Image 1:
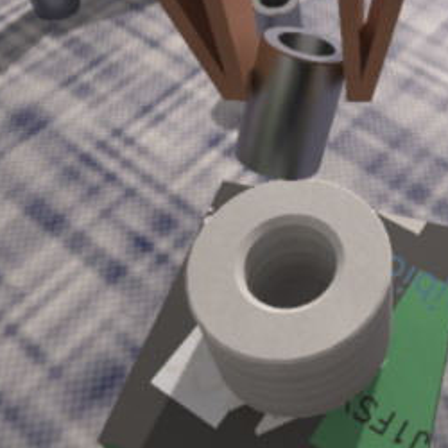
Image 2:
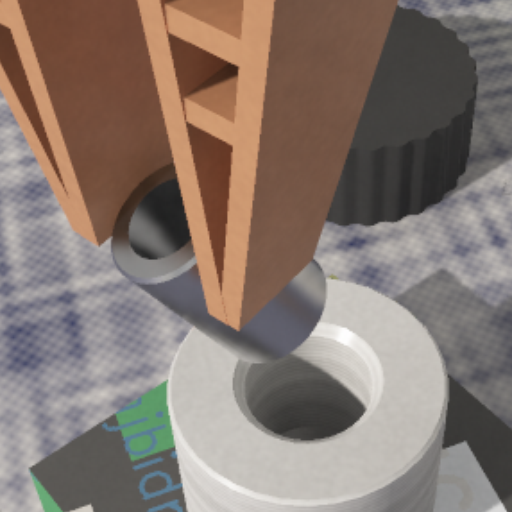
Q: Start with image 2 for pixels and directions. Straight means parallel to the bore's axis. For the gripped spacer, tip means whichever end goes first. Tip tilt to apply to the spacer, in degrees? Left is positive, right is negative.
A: +28.7°
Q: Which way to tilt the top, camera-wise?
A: Away from the camera.
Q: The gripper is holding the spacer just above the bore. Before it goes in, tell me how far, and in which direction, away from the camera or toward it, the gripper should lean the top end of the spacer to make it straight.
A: 9.9 degrees, away from the camera
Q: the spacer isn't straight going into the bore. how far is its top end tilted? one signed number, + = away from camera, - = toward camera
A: -9.9°
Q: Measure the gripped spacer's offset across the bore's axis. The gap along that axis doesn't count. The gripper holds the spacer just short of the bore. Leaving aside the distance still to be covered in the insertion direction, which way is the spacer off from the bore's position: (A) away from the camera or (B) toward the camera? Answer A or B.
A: B
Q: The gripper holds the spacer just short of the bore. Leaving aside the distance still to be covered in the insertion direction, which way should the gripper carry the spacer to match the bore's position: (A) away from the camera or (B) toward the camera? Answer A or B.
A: A
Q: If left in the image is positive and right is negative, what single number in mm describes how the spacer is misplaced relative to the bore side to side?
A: +3 mm
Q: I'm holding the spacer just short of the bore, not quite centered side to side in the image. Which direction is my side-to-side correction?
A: Rightward.
